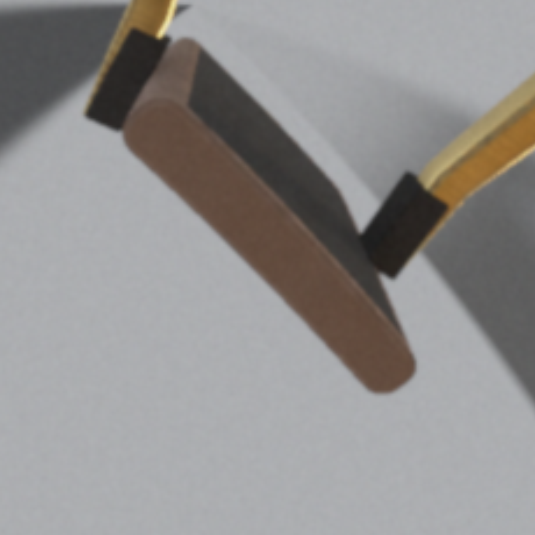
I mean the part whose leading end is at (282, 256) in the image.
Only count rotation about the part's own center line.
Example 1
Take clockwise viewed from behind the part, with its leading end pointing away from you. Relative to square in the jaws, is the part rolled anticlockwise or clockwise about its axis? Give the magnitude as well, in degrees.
Anticlockwise, 18°
